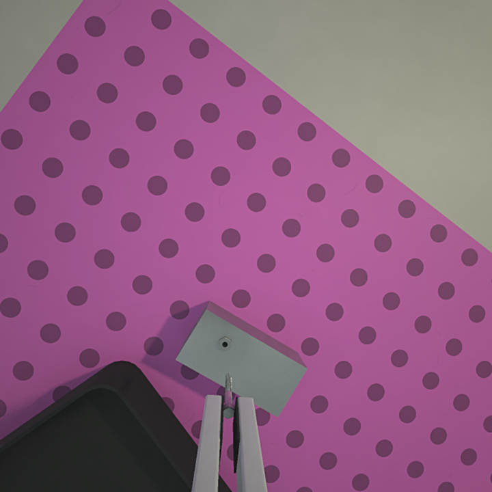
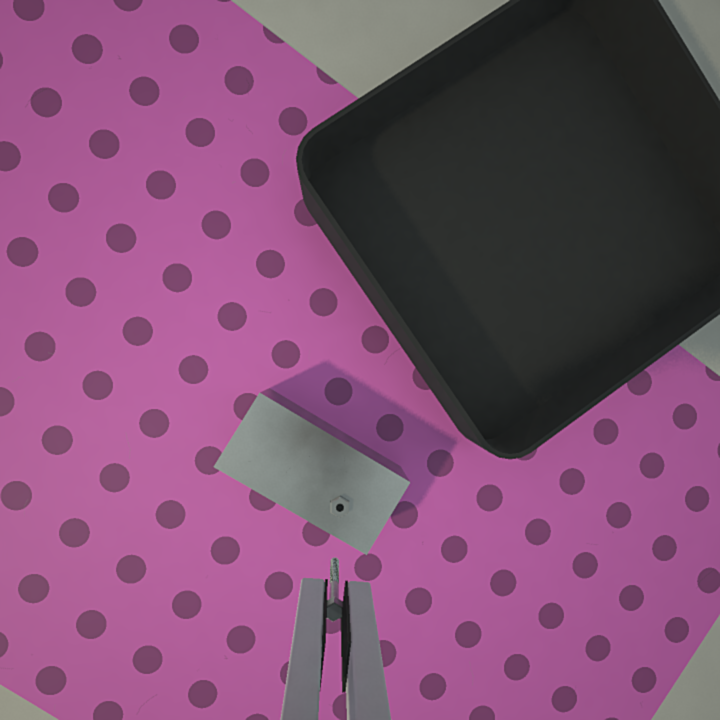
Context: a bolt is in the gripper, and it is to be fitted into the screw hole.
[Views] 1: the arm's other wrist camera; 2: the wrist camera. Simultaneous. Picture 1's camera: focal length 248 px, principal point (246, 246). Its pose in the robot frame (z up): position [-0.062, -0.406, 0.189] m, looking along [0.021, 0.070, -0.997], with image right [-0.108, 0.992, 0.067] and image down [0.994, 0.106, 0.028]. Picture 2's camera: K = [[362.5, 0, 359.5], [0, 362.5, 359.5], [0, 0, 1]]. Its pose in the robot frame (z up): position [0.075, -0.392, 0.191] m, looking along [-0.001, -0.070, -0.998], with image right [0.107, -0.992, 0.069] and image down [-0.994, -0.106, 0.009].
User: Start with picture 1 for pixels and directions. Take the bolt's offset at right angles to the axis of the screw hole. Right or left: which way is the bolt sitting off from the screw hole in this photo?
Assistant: right

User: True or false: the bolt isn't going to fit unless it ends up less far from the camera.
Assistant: False

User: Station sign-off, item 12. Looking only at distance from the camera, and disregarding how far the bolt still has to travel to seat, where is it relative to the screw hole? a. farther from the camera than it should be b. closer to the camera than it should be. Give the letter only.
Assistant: b

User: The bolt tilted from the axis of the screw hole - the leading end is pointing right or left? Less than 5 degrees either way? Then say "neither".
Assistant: neither

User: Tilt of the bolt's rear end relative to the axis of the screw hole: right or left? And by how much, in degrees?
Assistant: right, 0.6 degrees
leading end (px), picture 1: (228, 375)
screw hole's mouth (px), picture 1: (224, 344)
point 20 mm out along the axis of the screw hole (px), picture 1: (224, 359)
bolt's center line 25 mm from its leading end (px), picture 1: (228, 411)
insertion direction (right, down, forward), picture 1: [-0.07, -0.03, 1.00]
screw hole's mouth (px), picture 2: (339, 507)
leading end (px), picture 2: (334, 561)
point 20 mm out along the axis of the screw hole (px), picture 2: (340, 528)
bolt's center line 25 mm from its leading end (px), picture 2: (333, 610)
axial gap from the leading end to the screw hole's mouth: 40 mm
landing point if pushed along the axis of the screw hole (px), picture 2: (334, 511)
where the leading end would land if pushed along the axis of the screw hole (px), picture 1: (228, 342)
